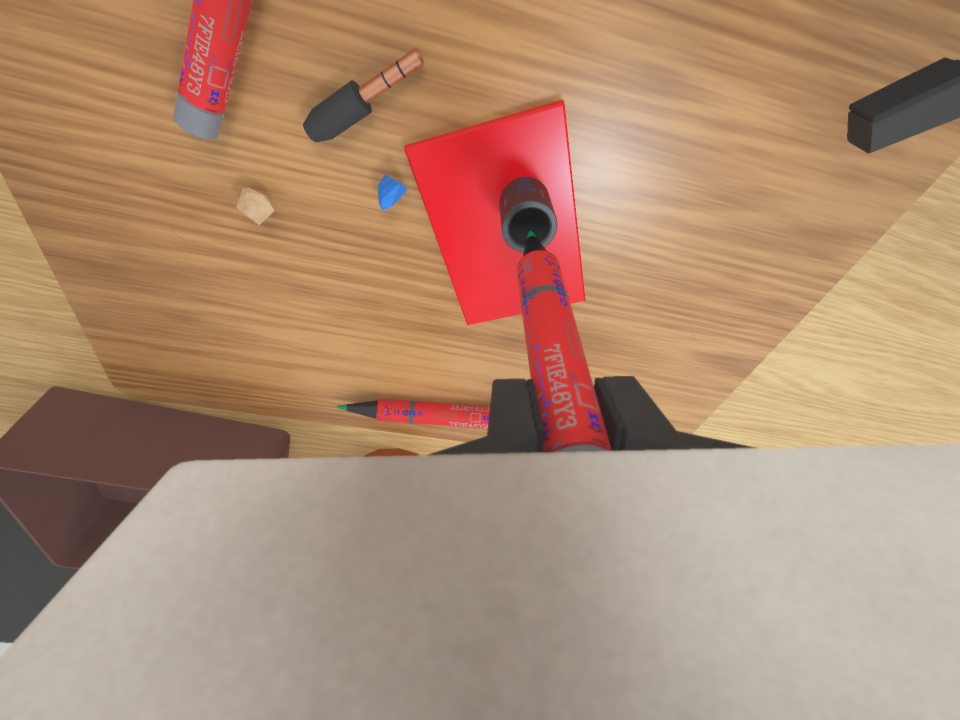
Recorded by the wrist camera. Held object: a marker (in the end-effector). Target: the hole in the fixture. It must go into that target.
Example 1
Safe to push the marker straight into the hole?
Yes. It's lined up and straight, so slide it straight in.
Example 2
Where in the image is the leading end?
[530, 232]
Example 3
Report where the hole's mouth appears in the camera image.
[529, 228]
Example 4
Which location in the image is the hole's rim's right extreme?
[549, 223]
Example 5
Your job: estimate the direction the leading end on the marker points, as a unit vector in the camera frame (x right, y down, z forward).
[-0.01, -0.69, 0.73]
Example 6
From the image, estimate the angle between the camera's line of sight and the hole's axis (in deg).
27
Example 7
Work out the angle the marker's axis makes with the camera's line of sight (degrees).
28
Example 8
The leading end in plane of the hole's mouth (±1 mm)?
No
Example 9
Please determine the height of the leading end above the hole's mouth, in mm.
4.0
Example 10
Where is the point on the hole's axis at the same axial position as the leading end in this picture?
[530, 232]
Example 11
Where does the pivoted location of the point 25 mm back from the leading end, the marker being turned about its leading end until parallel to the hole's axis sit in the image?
[536, 262]
